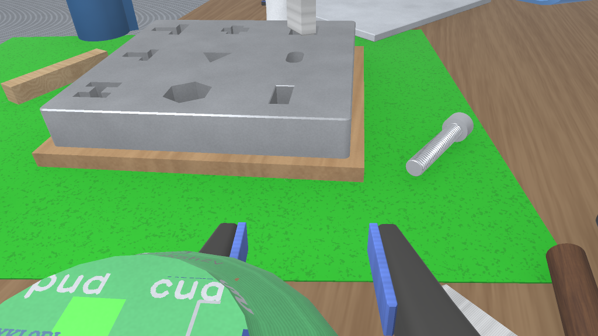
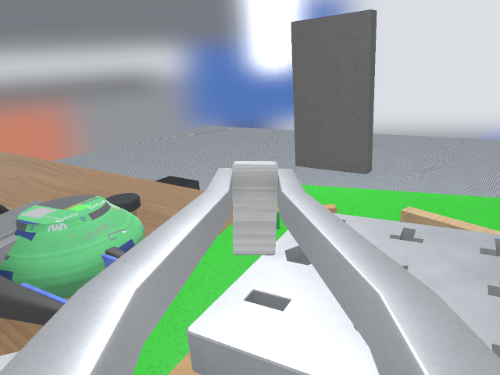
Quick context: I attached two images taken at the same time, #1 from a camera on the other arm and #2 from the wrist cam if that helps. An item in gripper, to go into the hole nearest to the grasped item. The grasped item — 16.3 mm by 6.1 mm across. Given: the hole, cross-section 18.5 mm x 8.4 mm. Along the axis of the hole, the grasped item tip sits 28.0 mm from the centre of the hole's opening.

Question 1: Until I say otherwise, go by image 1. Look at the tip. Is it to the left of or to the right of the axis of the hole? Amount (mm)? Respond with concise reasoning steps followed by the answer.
Tip at (301, 32), hole at (281, 94)
Gap along the axis ≈ 28.0 mm
Pushed straight in, it lands at (302, 94)
Its miss has a component of 21.0 px to the right
Scale that way ≈ 2.22 px/mm
Offset = 21.0 / 2.22 = 9.5 mm
Answer: 9.5 mm right
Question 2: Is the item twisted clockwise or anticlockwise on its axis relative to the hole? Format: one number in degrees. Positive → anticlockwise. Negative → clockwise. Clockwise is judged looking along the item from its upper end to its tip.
29
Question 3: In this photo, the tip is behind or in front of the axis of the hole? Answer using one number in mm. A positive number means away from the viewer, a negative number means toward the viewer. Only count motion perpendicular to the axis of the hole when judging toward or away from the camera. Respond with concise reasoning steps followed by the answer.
Image 1: tip at (301, 32), hole at (281, 94)
Image 2: tip at (254, 252), hole at (267, 299)
Let g be the gap along the axis, d the offset away from image 1's camera, and s the offset to the right in image 1
s ≈ 9.5 mm
In image 1 it looks 24.8 mm out along the axis: 0.9 g + 0.43 d - 0.01 s = 24.8
In image 2 it looks -4.0 mm across the axis (right is positive): 0.94 d - 0.34 s = -4.0
Solving: g = 28.1 mm, d = -0.8 mm
Answer: -0.8
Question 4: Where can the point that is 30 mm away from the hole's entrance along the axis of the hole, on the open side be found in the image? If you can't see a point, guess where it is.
(278, 27)
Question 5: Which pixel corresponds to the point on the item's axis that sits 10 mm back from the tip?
(300, 6)
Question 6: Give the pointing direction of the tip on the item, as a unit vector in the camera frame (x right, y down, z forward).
[0.02, 0.86, 0.51]
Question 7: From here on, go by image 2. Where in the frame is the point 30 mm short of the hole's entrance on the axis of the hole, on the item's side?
(263, 237)
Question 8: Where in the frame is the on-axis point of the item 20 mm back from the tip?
(254, 205)
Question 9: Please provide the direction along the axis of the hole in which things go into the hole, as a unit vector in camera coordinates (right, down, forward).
[0.07, 0.95, 0.30]
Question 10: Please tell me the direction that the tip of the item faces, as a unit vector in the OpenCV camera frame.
[0.00, 0.94, 0.34]
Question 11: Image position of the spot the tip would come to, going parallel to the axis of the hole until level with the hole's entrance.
(258, 312)
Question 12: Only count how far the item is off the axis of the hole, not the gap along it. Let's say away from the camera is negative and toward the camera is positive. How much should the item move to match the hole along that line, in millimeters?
-8.5 mm
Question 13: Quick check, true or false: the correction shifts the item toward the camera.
False
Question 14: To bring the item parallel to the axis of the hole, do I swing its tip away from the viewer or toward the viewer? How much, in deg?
2 degrees toward
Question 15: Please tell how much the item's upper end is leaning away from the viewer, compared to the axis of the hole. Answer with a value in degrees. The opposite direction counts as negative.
-2
